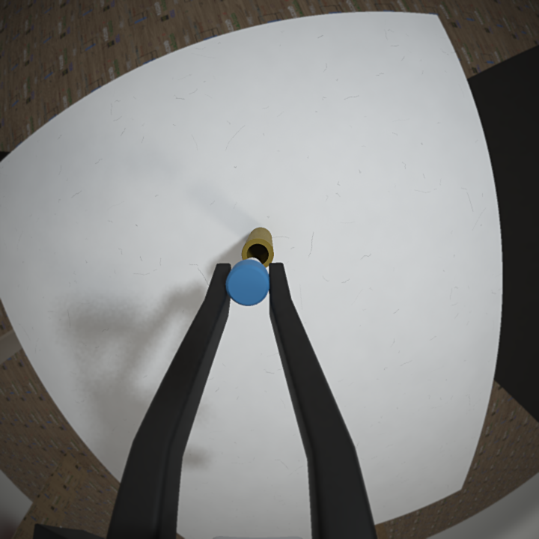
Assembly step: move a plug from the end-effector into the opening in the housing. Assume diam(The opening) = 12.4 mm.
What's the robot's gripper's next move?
Shift the plug 0.2 cm to the right and 0.2 cm toward the top of the picture. Then slide it straight in.
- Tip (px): (252, 267)
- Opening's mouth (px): (257, 254)
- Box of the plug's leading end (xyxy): [242, 257, 261, 276]
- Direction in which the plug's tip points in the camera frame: [0.00, -0.24, 0.97]
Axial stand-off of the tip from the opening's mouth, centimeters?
Unclear from nearly end-on: roughly 1.7 to 3.4 cm. A side view would settle it.
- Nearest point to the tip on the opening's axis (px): (256, 263)
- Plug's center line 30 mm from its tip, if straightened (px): (247, 286)
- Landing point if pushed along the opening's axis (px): (254, 257)
